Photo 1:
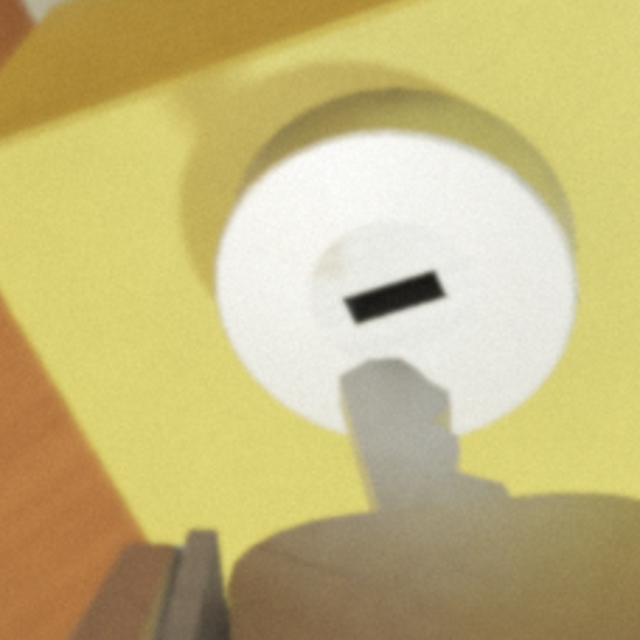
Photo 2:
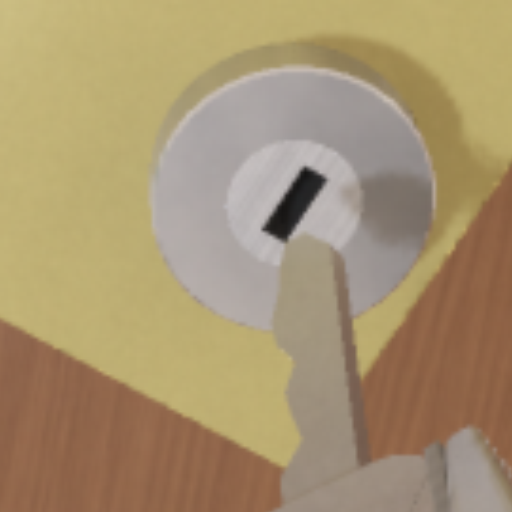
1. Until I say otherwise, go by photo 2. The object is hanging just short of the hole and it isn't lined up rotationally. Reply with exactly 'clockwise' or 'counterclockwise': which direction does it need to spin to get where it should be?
counterclockwise

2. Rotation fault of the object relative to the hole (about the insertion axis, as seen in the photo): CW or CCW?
CW

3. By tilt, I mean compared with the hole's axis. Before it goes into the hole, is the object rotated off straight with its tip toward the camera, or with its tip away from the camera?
It's rotated with its tip toward the camera.

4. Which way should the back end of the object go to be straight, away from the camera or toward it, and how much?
Toward the camera, 21 degrees.

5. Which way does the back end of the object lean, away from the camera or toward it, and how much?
Away from the camera, 21 degrees.

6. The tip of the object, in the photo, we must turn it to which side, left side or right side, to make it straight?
left

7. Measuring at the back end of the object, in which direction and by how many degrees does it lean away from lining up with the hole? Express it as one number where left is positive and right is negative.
+5°

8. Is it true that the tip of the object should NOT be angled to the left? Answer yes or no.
no
